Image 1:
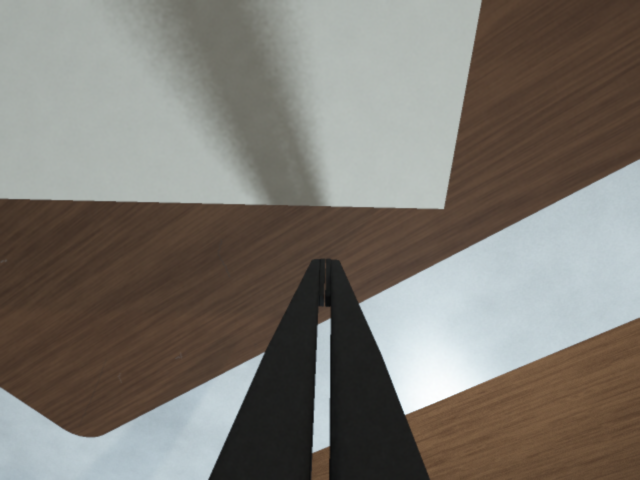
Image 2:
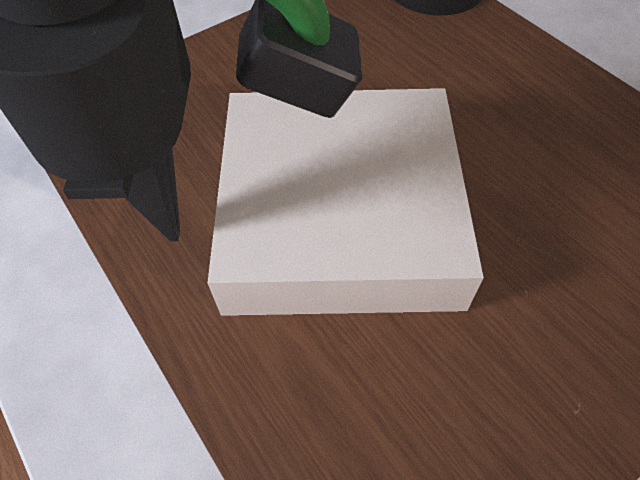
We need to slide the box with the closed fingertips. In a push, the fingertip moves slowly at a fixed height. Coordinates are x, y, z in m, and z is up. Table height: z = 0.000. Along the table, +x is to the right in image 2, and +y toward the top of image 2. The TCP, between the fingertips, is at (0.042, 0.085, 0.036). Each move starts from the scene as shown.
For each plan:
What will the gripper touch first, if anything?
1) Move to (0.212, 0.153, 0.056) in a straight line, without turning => The box
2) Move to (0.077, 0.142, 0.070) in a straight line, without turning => Nothing
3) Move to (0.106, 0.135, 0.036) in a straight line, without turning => The box
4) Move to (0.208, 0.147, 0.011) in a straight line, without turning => The box
